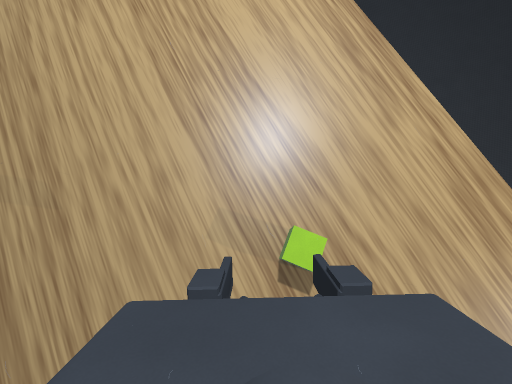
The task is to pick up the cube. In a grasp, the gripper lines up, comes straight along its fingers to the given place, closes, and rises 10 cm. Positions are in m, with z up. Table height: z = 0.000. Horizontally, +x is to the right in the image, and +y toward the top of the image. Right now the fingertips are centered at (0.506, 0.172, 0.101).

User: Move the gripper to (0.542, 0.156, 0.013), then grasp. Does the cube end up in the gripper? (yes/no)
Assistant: no
